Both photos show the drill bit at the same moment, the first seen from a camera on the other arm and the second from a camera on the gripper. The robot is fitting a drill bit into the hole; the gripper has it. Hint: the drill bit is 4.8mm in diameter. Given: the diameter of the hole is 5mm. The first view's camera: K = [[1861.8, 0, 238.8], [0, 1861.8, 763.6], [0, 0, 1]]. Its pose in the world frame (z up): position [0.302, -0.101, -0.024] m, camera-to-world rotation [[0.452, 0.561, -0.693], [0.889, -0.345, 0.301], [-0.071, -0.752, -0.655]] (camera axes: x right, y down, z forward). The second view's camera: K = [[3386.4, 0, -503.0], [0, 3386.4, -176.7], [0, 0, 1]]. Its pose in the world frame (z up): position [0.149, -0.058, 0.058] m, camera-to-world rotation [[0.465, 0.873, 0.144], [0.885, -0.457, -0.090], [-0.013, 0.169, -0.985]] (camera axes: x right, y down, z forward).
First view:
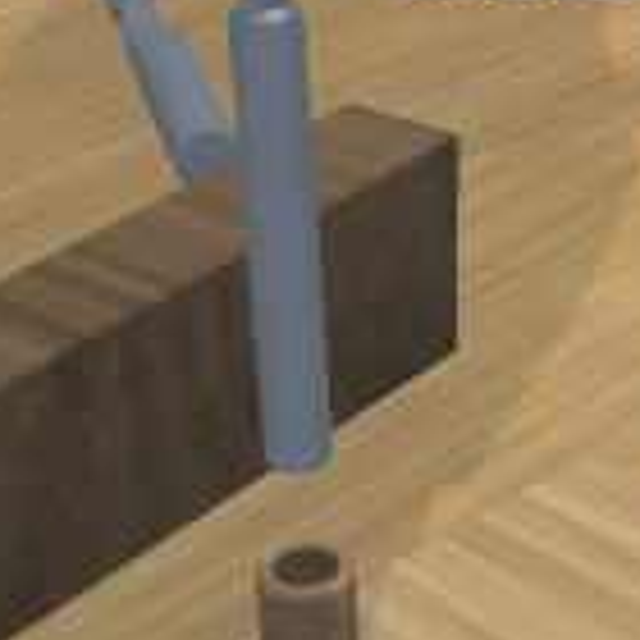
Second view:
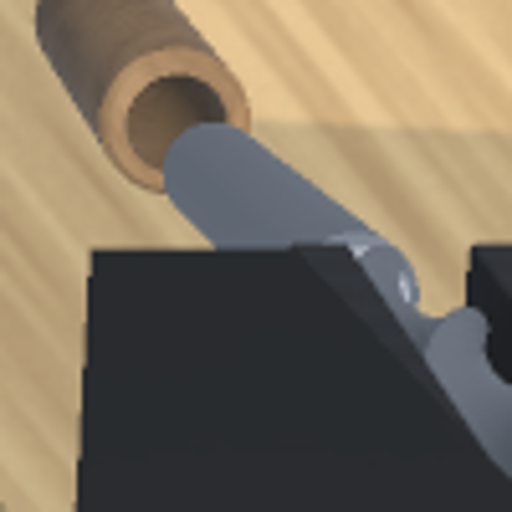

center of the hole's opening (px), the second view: (176, 124)
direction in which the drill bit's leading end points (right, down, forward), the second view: [0.03, -0.05, 1.00]
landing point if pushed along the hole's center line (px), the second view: (176, 122)
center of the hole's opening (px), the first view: (305, 566)

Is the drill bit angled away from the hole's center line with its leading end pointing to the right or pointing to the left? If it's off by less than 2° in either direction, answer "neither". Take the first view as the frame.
neither
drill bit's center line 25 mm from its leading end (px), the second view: (326, 270)
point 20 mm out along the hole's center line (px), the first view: (291, 319)
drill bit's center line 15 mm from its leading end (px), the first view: (283, 253)
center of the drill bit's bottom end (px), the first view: (299, 461)
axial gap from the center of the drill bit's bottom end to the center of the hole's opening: 8.9 mm

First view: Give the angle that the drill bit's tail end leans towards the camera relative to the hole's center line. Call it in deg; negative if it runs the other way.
-7
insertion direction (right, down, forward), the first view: [0.07, 0.75, 0.66]
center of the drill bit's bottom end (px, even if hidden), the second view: (212, 171)
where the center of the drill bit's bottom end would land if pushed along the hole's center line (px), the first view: (305, 565)
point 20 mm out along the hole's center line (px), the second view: (262, 243)

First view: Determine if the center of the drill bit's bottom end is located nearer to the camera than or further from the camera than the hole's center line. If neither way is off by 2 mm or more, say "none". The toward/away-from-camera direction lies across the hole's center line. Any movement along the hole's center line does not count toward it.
none

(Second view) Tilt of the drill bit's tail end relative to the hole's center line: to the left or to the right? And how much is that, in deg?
1° left

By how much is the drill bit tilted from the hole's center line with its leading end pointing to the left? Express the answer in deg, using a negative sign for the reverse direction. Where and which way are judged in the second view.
-1
